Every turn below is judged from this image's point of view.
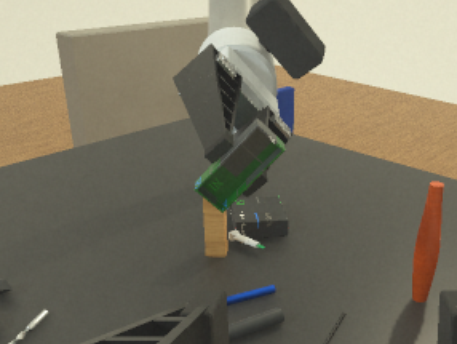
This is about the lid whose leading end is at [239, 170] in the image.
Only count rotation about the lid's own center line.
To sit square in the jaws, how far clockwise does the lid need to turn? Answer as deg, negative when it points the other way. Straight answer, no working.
4.7
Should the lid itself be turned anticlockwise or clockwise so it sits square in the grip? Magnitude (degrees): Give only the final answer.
4.7° clockwise
